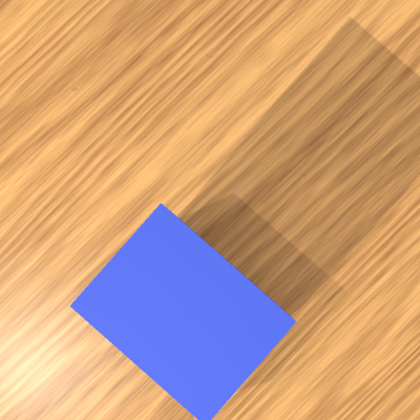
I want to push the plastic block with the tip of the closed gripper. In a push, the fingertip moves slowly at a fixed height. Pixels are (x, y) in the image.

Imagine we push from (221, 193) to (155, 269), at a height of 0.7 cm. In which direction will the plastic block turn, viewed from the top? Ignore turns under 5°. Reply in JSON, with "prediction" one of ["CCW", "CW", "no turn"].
{"prediction": "CCW"}
